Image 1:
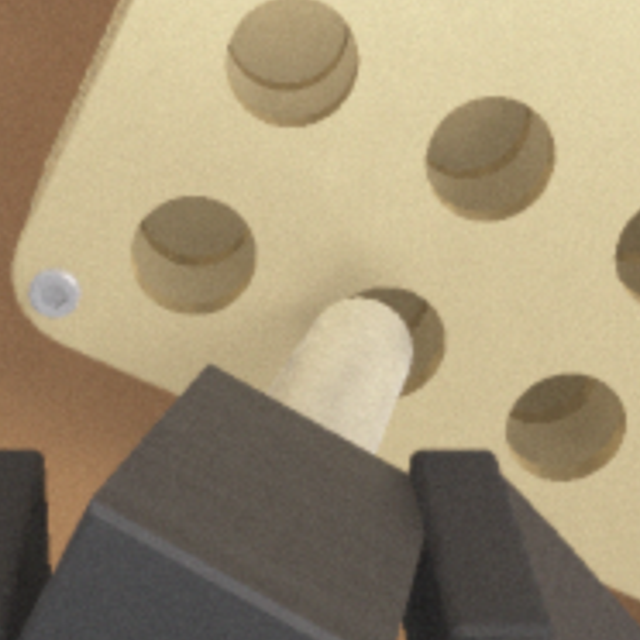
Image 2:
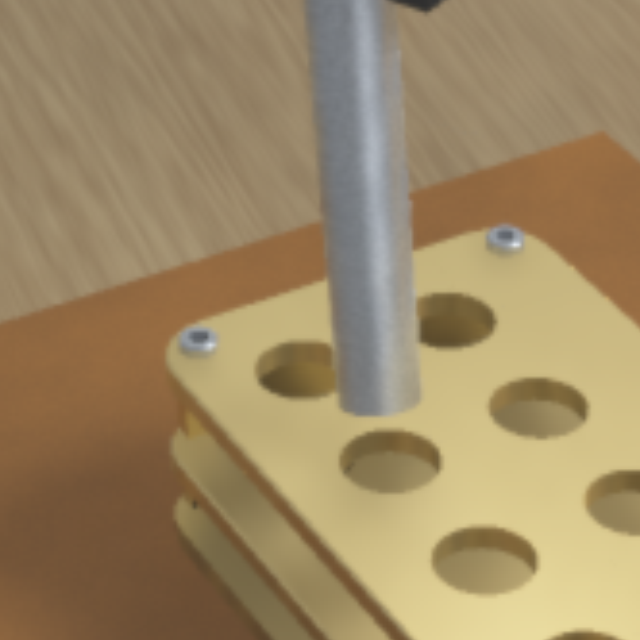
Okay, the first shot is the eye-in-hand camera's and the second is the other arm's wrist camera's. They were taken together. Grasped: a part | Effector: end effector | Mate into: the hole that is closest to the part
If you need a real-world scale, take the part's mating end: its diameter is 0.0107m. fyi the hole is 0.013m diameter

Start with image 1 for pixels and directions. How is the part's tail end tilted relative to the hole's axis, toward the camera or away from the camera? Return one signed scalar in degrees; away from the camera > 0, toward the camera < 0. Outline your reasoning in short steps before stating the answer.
Tip at (359, 349)
50 mm back along its center line: (272, 513)
If it were straight, that would be at (409, 617)
The difference has a component of 116.6 px toward the camera
At about 11.88 px/mm, that's 116.6 / 11.88 = 9.8 mm
Its tail end leans asin(9.8 / 50) = 11° that way, so its tip points away from the camera
Answer: -11
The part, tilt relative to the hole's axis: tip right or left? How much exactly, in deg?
Right, 9°
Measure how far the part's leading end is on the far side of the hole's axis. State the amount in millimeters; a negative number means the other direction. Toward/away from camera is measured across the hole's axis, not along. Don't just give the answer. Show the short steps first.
Image 1: tip at (359, 349), hole at (384, 344)
Image 2: tip at (379, 399), hole at (390, 461)
Let g be the gap along the axis, d the offset away from image 1's camera, and s the offset to the right in image 1
s ≈ -2.6 mm
In image 1 it looks 0.0 mm out along the axis: 0.4 g + 0.92 d + 0.02 s = 0.0
In image 2 it looks 7.4 mm out along the axis: 0.79 g - 0.57 d - 0.21 s = 7.4
Solving: g = 6.6 mm, d = -2.8 mm
Answer: -2.8
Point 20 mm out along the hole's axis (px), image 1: (402, 427)
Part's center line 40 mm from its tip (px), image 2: (355, 71)
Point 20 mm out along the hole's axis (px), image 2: (393, 325)
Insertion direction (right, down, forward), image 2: [-0.01, 0.65, 0.76]
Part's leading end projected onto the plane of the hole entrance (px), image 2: (379, 443)
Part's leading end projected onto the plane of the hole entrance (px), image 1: (354, 324)
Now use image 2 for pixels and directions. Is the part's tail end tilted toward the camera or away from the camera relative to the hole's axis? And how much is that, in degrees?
Away, 14°
